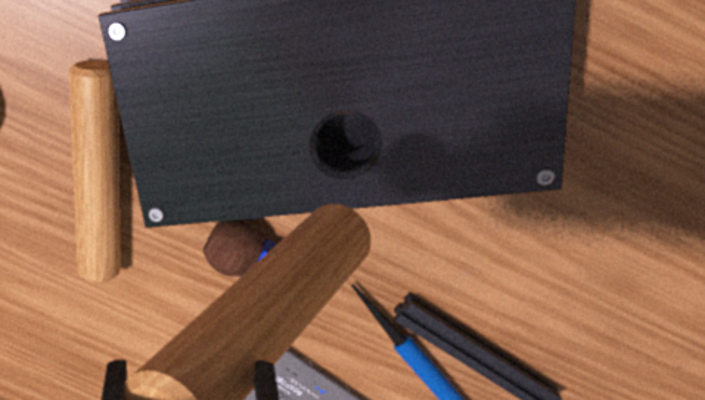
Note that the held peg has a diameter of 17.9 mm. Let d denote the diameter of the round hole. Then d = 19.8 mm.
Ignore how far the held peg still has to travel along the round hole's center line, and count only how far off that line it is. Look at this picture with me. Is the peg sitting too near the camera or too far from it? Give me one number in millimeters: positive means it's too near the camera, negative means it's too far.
-1 mm
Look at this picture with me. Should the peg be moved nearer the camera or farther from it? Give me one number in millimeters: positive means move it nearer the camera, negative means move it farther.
+1 mm
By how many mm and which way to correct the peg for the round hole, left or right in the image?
2 mm right
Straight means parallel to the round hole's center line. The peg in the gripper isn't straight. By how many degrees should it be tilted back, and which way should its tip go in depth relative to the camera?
3°, tip toward the camera
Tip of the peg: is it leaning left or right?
Right.
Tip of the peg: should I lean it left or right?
Left.
